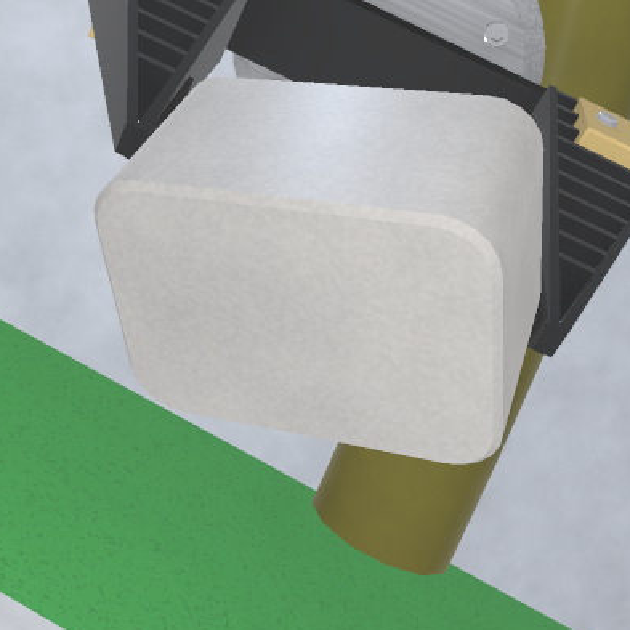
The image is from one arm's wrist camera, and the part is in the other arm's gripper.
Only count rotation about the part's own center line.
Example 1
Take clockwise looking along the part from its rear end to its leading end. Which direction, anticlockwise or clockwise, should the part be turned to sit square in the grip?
anticlockwise
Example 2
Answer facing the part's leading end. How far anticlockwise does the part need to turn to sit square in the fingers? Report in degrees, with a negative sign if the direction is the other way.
-28.9
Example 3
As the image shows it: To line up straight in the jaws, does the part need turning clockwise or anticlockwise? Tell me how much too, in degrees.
clockwise, 28.9°
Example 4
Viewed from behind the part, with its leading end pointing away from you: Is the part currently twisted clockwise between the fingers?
yes
